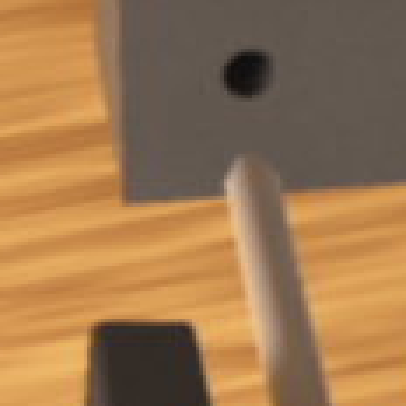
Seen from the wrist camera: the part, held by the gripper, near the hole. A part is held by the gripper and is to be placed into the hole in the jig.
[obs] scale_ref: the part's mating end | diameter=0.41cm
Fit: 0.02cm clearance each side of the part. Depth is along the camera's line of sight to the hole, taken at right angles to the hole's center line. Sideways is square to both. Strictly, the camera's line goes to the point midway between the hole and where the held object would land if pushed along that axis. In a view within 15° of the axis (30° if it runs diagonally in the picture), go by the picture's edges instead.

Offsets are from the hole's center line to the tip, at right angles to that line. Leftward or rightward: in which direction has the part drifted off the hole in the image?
Leftward
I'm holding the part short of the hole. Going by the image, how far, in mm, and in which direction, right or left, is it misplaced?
2.2 mm, left
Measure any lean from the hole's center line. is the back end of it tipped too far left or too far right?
left
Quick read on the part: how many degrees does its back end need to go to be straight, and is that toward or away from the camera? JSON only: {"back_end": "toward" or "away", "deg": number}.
{"back_end": "toward", "deg": 3}
